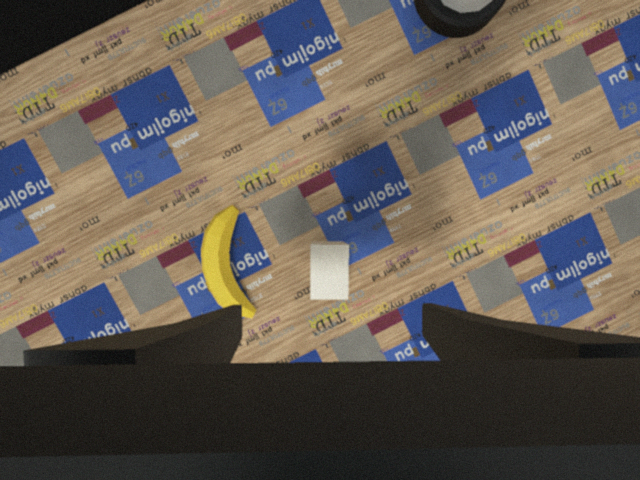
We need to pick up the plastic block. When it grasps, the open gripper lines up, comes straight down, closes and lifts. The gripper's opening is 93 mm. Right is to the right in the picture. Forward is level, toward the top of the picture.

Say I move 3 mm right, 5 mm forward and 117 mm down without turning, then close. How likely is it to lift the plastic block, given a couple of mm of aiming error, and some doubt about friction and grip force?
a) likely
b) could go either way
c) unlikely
a

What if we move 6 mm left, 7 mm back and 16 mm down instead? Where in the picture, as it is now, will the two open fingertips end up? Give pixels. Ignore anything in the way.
(238, 323) and (400, 321)

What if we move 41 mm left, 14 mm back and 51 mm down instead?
(201, 315) and (336, 314)
